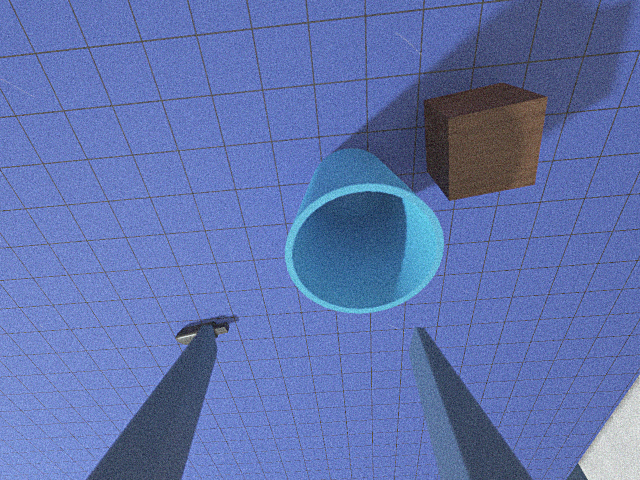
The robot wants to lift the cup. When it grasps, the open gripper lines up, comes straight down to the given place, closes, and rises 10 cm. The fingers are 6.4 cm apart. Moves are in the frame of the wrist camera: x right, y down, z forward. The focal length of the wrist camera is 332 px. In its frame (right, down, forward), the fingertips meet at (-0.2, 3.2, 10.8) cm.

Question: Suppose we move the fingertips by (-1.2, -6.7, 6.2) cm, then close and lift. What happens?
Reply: A finger hits the cup on the way in.

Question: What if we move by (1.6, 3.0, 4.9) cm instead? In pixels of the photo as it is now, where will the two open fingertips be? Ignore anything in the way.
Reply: (282, 370) and (417, 371)
